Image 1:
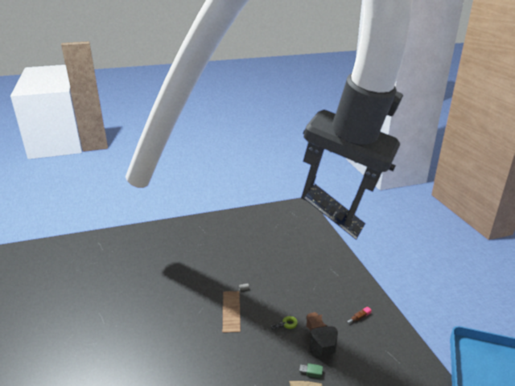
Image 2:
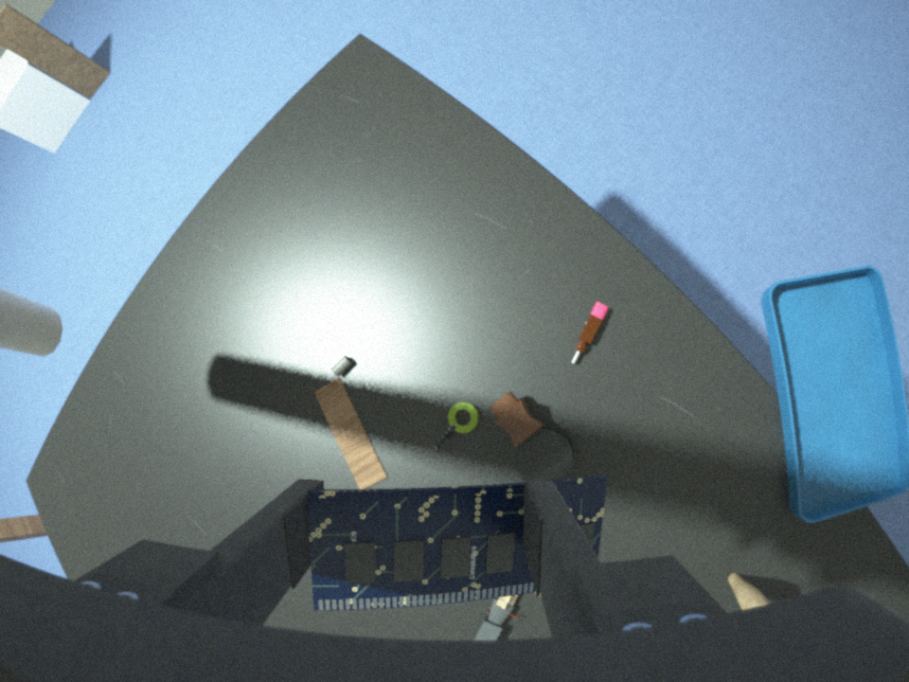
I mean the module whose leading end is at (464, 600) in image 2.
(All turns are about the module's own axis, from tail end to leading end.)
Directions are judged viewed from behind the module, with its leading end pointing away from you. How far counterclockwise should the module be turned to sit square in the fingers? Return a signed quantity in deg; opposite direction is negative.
-17

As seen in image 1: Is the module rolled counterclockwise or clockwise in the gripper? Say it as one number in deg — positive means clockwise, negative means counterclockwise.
17

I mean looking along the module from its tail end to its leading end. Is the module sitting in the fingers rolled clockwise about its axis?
no

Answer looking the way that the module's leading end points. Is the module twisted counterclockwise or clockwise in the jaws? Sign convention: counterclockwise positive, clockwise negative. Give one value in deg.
17
